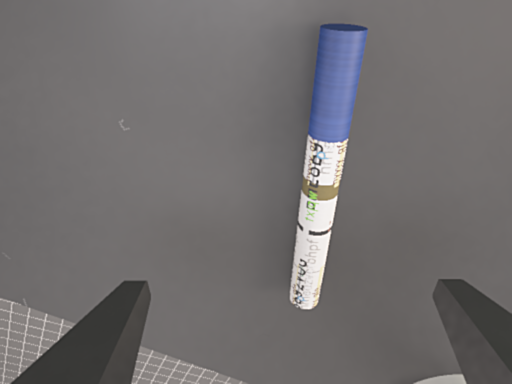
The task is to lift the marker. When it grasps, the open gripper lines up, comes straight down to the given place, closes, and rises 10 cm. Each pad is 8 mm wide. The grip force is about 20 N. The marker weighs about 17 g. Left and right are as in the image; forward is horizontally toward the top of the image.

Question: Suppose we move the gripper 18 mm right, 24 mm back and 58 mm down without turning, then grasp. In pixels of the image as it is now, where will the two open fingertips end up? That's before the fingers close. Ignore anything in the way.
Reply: (226, 226) and (408, 225)

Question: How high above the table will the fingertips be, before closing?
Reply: 9 mm

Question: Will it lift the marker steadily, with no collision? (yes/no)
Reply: yes
